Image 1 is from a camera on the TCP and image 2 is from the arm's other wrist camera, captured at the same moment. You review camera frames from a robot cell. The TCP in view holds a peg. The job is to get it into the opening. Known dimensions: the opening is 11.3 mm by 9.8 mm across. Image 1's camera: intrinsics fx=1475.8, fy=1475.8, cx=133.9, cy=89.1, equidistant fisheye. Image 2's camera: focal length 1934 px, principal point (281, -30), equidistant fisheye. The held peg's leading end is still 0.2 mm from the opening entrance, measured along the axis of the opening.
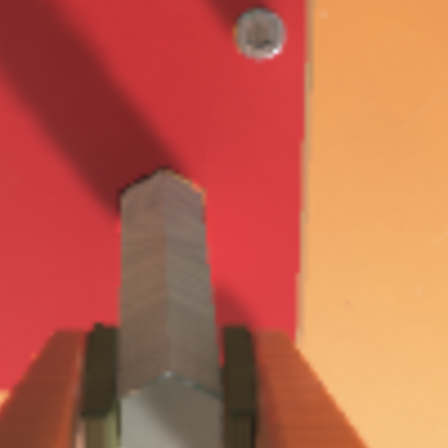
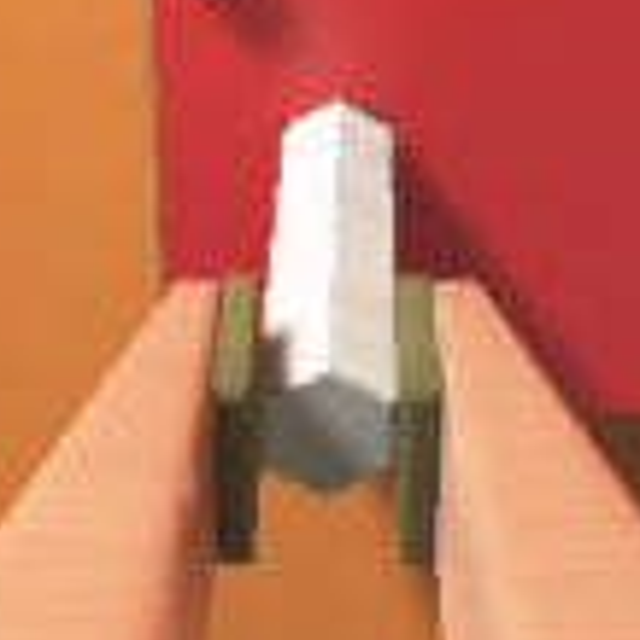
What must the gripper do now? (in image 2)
It's lined up and straight, so push it straight in.

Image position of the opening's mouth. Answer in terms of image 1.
(163, 212)

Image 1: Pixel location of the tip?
(161, 212)

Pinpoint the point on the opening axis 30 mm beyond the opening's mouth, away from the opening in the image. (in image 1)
(164, 326)

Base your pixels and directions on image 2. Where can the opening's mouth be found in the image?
(337, 152)

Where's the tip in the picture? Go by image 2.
(338, 154)

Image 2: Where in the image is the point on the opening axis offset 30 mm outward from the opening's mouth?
(335, 302)

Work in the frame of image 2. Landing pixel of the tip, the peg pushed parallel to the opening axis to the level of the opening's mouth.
(338, 153)

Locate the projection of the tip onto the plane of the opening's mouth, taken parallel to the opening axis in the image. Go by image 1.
(161, 212)
